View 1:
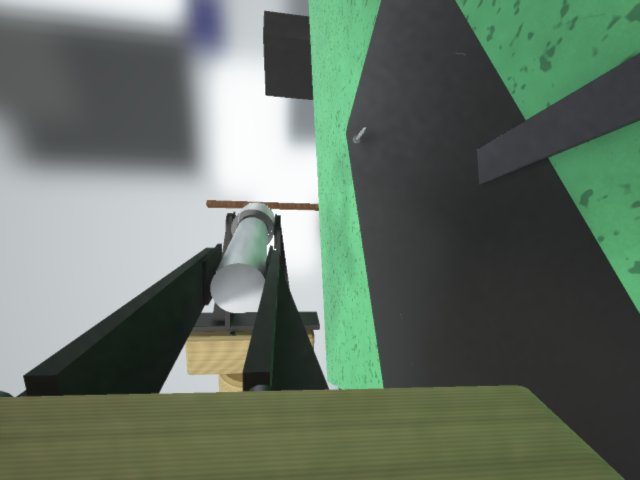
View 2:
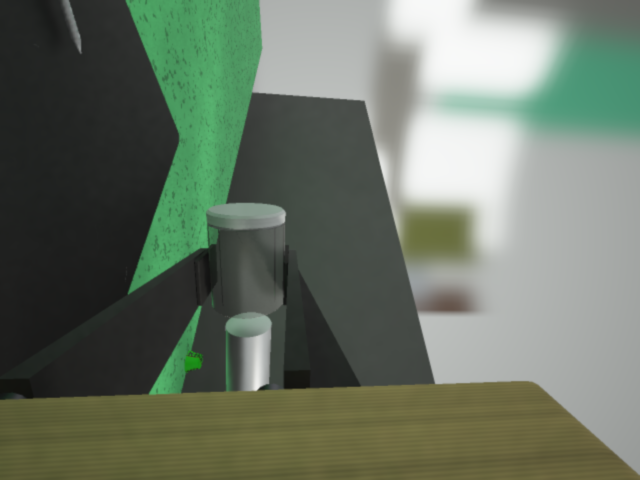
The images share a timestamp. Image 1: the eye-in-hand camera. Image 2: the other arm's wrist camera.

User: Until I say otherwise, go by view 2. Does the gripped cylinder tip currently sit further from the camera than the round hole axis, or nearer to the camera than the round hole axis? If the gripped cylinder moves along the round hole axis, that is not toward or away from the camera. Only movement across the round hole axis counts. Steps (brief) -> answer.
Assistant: View 2: tip at [248, 324], round hole at [249, 300]
View 1: tip at [252, 232], round hole at [252, 230]
Let g be the gap along the axis, d the offset away from view 2's camera, and s the offset to the right in view 2
s ≈ -0.5 mm
In view 2 it looks 11.8 mm out along the axis: 0.88 g - 0.47 d = 11.8
In view 1 it looks 1.4 mm out along the axis: 0.24 g - 0.95 d + 0.2 s = 1.4
Solving: g = 14.5 mm, d = 2.1 mm
Answer: Further
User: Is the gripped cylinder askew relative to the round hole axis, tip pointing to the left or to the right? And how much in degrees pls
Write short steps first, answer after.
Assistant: Tip at [248, 324]
30 mm back along its center line: [248, 373]
If it were straight, that would be at [250, 373]
The difference has a component of 2.2 px to the left
At about 1.95 px/mm, that's 2.2 / 1.95 = 1.1 mm
Its rear end leans asin(1.1 / 30) = 2° that way, so its tip points to the right
Answer: Right, 2 degrees
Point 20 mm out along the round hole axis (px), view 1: [250, 236]
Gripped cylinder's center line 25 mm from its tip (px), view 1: [250, 240]
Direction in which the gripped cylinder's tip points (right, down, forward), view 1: [-0.17, -0.26, 0.95]
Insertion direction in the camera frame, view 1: [-0.14, -0.26, 0.96]
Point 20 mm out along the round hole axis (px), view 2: [250, 335]
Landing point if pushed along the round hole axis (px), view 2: [248, 298]
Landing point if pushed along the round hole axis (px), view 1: [253, 227]
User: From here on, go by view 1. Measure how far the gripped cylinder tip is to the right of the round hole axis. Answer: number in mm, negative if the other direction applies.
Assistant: 0.9
